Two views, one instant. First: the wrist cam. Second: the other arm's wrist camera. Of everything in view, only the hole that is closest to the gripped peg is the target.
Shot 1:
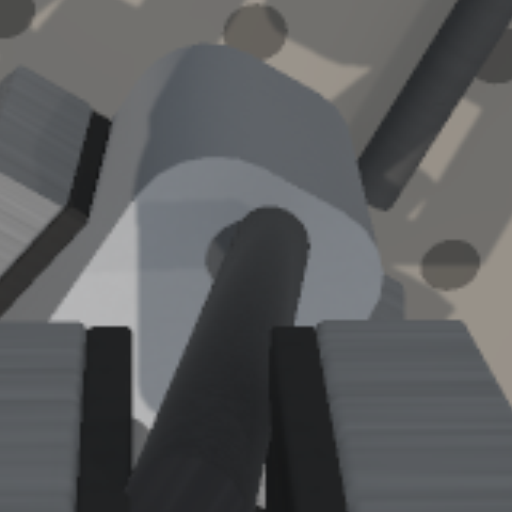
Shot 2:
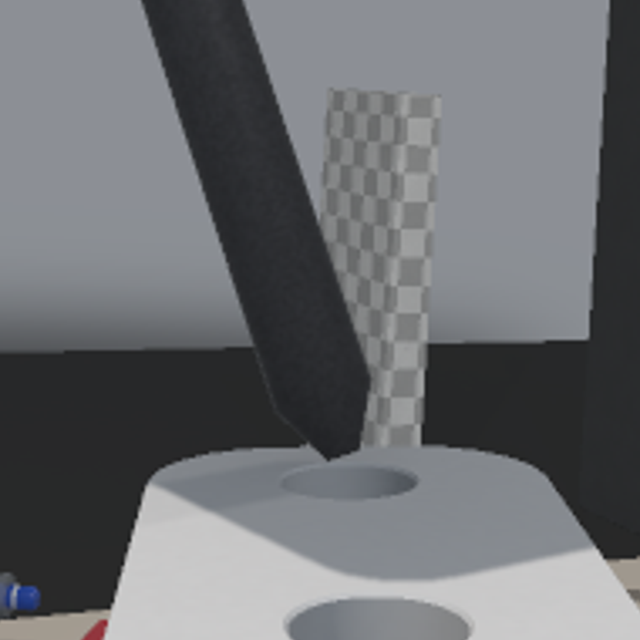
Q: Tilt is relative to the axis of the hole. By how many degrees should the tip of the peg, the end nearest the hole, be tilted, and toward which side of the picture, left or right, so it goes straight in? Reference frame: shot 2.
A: 18° to the left

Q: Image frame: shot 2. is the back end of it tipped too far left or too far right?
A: left

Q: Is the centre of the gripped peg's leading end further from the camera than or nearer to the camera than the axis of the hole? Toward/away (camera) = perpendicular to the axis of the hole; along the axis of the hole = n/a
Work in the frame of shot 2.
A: further

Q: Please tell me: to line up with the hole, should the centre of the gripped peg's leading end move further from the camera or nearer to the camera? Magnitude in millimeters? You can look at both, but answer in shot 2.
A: 3 mm nearer

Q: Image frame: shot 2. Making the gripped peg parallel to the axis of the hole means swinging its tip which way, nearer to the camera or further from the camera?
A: further

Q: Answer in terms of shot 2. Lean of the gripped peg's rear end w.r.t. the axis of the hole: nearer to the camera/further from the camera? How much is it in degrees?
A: 11 degrees further
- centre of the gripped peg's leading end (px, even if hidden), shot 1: (275, 233)
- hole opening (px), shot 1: (252, 260)
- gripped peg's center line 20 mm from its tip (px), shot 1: (250, 311)
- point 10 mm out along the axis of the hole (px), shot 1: (261, 343)
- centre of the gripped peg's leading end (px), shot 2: (343, 455)
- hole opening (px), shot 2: (348, 479)
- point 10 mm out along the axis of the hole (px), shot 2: (347, 293)
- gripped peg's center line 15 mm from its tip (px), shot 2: (258, 201)
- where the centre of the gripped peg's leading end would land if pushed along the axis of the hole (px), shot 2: (343, 464)
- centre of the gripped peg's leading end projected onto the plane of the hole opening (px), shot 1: (274, 229)

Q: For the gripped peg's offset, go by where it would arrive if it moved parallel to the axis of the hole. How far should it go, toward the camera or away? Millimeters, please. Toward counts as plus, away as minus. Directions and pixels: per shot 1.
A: -3 mm

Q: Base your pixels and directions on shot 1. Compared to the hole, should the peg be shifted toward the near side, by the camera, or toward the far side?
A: Toward the far side, 3 mm.

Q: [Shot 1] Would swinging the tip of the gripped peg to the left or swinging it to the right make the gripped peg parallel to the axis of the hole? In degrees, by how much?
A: 7 degrees left

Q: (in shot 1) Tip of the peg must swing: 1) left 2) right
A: 1
